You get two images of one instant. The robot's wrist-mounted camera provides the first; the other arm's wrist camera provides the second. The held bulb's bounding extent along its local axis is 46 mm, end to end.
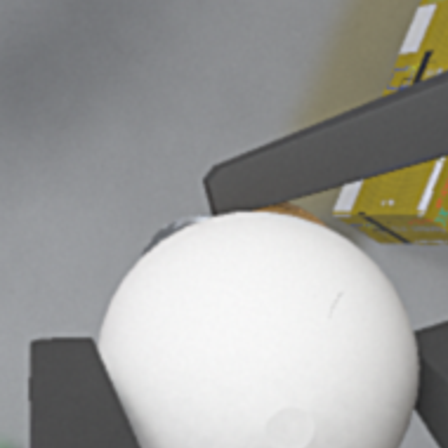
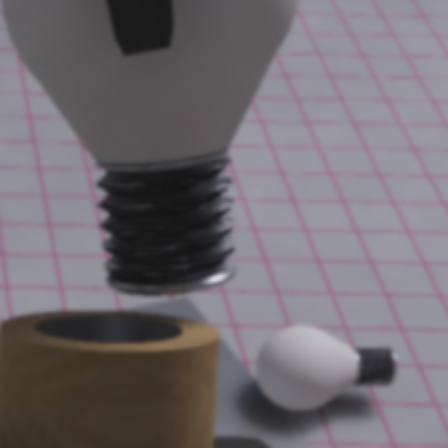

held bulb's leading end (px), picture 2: [170, 279]
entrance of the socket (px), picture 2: [107, 329]
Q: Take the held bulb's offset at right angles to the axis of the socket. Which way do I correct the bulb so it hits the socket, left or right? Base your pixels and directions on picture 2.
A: left
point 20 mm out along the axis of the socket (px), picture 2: [116, 129]
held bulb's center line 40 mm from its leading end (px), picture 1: [274, 403]
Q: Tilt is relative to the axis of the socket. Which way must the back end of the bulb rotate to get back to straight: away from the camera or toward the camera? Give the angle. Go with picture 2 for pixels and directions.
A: Away from the camera, 6°
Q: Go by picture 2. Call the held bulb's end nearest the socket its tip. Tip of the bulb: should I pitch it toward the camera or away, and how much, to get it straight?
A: Toward, 6°
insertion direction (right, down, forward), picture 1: [0.10, -0.18, 0.98]
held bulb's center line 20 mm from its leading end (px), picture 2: [156, 91]
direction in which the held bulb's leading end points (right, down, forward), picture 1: [-0.01, -0.30, 0.95]
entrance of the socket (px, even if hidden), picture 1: [282, 318]
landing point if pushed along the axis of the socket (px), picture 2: [168, 313]
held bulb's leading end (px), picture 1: [196, 271]
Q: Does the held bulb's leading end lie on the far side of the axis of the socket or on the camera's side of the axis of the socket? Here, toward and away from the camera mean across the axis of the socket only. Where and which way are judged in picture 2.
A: far side
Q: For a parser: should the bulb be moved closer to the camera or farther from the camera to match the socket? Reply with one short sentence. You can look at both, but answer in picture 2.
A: It should be moved closer to the camera.
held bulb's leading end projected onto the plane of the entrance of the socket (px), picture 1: [194, 266]
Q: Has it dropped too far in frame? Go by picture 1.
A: No
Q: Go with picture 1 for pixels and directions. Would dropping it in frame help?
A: Yes
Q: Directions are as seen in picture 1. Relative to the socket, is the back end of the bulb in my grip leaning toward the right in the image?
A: Yes
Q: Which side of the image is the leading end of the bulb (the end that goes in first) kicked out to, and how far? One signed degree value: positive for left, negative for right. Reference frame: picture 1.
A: 6°
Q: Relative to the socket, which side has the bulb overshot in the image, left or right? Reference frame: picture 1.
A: Left
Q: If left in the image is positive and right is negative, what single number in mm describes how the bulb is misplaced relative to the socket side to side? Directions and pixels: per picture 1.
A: +10.2 mm
